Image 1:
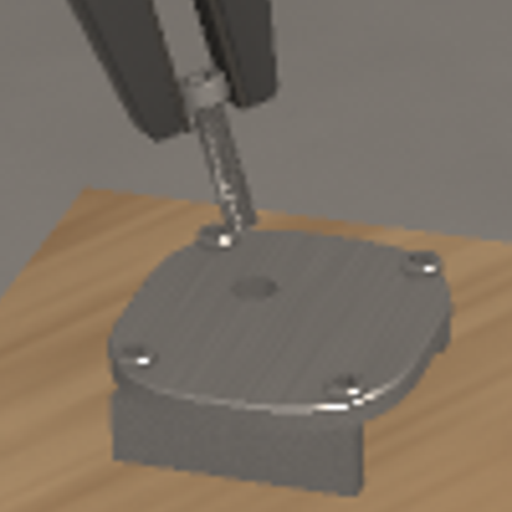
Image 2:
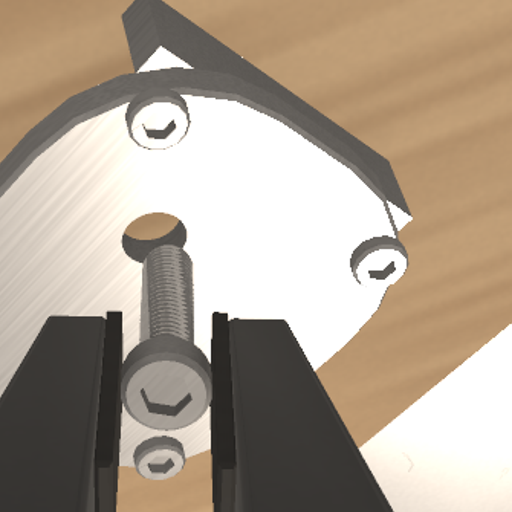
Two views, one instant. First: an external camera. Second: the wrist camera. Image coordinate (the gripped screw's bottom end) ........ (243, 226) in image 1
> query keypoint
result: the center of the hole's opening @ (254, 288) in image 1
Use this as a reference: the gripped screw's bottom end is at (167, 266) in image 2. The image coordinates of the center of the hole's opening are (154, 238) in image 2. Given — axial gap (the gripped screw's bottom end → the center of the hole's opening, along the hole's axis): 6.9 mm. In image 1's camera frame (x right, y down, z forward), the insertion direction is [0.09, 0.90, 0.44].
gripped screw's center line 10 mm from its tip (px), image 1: (219, 148)
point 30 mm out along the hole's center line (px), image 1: (243, 61)
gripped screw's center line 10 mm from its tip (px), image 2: (167, 329)
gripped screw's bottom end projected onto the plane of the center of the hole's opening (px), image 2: (154, 211)
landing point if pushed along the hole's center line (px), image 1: (245, 277)

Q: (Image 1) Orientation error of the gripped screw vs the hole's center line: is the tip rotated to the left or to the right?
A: right

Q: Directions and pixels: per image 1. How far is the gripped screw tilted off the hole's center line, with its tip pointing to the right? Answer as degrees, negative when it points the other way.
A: 13

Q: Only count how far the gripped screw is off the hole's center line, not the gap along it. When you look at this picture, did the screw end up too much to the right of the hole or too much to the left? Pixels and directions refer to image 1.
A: left

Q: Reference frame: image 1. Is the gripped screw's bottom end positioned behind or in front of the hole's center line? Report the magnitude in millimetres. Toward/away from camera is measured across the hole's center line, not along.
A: 2.7 mm behind

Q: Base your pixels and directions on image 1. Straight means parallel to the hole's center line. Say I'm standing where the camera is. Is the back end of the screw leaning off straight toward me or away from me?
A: Away

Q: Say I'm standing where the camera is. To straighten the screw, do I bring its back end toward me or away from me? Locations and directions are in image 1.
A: Toward
